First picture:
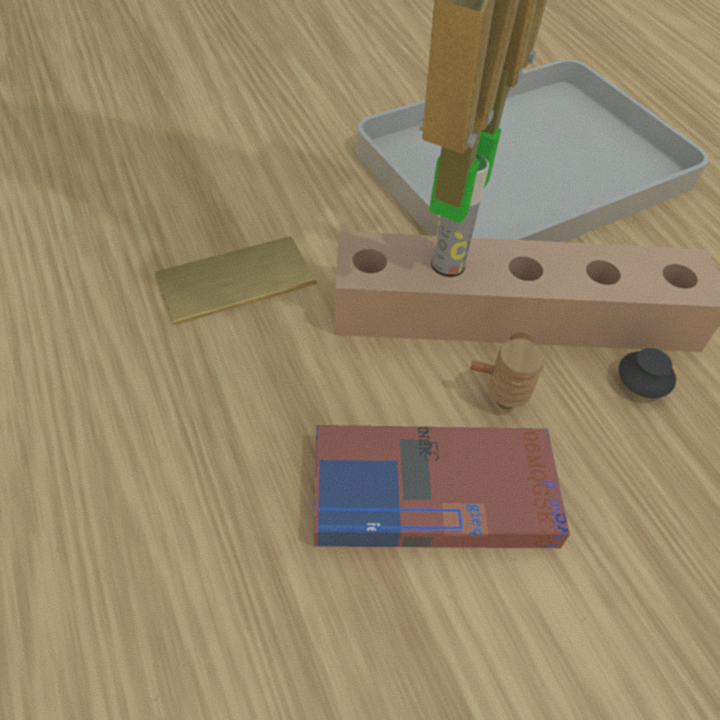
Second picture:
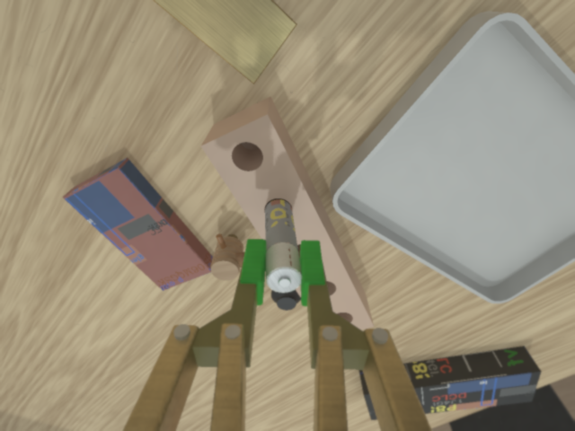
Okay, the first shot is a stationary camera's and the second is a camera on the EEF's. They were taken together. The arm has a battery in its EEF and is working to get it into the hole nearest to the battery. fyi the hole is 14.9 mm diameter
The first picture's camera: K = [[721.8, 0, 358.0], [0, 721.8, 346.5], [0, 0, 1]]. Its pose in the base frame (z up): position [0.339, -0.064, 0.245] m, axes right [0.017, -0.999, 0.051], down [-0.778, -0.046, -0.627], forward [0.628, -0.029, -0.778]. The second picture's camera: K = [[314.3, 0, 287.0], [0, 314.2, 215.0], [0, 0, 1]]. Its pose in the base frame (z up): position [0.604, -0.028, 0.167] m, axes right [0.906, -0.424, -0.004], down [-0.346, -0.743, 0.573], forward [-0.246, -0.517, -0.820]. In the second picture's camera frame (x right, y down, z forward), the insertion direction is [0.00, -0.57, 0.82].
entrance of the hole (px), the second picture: (278, 210)
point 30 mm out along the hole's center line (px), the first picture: (459, 210)
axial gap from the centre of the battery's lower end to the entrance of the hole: 0.6 mm
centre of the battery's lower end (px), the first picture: (448, 263)
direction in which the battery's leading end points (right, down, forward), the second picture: [-0.07, -0.56, 0.82]
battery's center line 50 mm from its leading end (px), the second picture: (284, 280)
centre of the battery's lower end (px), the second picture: (278, 210)
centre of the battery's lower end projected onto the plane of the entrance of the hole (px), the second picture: (278, 210)
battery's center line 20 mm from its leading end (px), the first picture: (456, 225)
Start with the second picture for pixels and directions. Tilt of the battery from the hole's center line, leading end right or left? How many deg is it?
left, 4°
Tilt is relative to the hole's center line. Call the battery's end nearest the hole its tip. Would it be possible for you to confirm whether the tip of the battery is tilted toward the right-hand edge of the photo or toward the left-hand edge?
It is tilted toward the left-hand edge.
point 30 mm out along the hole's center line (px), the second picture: (276, 247)
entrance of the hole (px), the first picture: (448, 264)
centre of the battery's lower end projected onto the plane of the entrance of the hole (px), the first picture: (448, 264)
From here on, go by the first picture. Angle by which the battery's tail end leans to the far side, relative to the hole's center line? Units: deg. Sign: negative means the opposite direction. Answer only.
+4
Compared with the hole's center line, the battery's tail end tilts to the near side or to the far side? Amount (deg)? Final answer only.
far side, 4°
